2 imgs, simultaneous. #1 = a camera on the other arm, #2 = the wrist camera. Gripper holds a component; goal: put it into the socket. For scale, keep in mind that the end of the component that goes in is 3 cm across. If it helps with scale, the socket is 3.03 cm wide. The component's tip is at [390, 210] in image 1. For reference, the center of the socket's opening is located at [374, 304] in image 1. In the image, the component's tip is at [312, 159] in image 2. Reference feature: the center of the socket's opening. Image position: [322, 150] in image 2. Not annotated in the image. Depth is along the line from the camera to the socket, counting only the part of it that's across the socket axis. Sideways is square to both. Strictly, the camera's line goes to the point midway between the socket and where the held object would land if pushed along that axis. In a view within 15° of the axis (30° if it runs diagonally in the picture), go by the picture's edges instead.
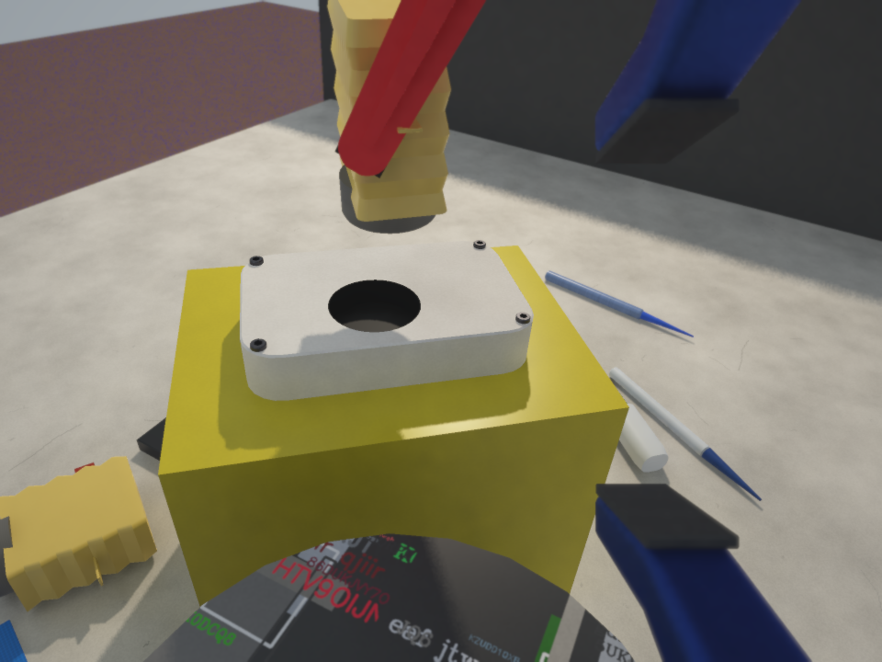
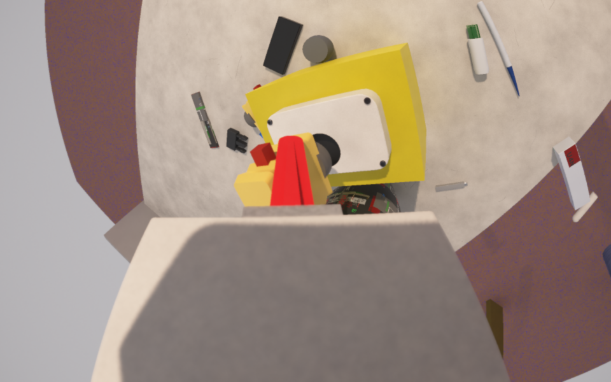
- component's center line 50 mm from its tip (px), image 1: [385, 39]
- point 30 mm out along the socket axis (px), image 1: [374, 221]
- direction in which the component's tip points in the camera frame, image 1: [-0.03, 0.79, 0.62]
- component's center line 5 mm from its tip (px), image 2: [309, 162]
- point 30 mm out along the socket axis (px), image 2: [307, 169]
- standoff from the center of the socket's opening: 29.6 mm
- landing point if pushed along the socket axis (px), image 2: [326, 141]
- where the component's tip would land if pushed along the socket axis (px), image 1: [389, 290]
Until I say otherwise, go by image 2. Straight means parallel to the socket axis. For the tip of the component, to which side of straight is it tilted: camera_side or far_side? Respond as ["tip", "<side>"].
["tip", "camera_side"]
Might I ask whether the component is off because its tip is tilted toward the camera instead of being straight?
Yes
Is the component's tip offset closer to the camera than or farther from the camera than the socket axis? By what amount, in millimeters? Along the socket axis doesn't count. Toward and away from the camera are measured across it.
closer, 9.5 mm
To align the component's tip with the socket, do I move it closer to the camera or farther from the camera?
farther
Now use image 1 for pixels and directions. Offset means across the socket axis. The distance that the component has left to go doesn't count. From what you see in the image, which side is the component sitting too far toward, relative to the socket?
The right
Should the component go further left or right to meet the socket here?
left
